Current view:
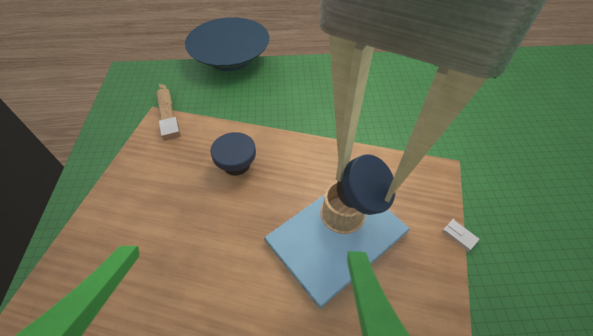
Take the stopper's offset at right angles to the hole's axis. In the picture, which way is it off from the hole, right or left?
right
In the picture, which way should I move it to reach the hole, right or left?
left
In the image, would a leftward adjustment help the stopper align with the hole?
Yes
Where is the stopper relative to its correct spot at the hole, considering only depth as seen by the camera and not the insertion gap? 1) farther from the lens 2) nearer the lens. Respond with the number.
2
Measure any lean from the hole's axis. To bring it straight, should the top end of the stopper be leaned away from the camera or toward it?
Lean it 10 degrees away from the camera.
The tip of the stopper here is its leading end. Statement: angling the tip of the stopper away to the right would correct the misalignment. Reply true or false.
true
